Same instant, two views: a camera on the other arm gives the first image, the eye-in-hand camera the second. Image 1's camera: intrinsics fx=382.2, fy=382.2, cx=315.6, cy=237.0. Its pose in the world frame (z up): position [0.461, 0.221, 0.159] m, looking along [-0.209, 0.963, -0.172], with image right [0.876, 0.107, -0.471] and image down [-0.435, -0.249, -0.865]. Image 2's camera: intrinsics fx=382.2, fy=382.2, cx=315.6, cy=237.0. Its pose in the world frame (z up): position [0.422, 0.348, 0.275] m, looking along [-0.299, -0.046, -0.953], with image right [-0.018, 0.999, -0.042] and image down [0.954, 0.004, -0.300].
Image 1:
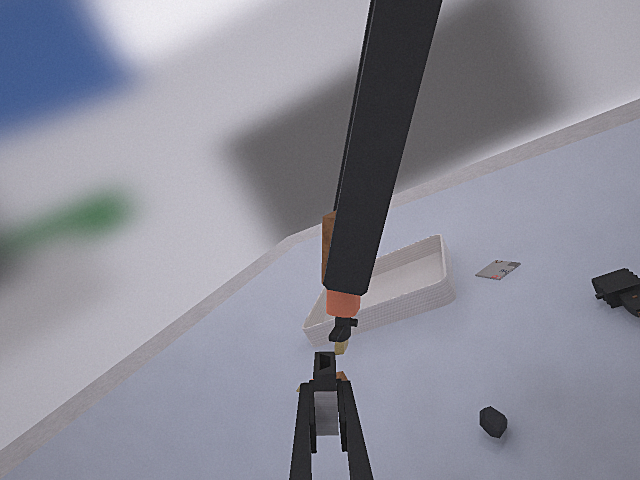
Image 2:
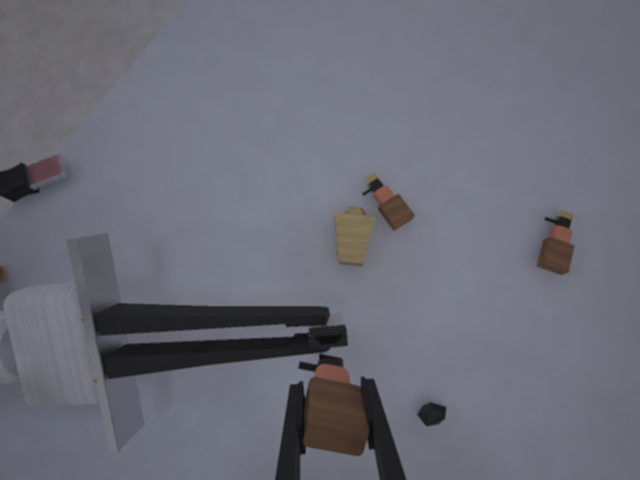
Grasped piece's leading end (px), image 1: (342, 349)
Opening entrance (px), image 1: (324, 361)
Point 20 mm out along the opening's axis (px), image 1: (322, 309)
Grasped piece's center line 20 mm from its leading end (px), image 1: (343, 298)
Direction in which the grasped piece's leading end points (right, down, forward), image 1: [-0.01, 0.98, 0.20]
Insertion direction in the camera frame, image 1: [0.05, 0.99, 0.15]
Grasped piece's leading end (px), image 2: (330, 358)
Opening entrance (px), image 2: (328, 339)
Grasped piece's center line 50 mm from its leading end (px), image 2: (336, 435)
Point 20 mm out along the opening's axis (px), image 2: (333, 359)
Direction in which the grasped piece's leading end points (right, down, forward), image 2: [0.00, -0.19, 0.98]
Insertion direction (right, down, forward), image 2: [-0.05, -0.13, 0.99]
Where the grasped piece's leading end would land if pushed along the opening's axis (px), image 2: (329, 353)
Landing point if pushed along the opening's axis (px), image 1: (342, 361)

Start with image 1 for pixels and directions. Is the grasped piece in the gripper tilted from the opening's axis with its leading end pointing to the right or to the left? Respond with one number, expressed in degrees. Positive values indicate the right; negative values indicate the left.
-3

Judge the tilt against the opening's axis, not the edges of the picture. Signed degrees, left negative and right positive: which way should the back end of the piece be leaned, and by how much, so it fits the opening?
-3°

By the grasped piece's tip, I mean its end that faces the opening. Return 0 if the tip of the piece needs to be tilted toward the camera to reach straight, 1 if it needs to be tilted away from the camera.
0

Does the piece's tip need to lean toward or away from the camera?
It needs to lean toward the camera.

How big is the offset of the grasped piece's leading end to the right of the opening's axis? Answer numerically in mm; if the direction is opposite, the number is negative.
6.7

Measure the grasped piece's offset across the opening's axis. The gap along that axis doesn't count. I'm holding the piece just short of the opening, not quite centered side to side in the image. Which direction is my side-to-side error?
Rightward.

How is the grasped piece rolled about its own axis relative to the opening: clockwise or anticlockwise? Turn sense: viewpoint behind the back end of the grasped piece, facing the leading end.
Clockwise

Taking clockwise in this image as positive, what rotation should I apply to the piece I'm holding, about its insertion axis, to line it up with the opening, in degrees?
-16°

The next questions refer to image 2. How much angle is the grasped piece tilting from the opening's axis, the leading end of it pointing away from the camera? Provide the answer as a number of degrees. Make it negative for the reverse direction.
-3

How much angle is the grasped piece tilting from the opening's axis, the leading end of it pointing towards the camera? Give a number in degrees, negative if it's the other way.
3
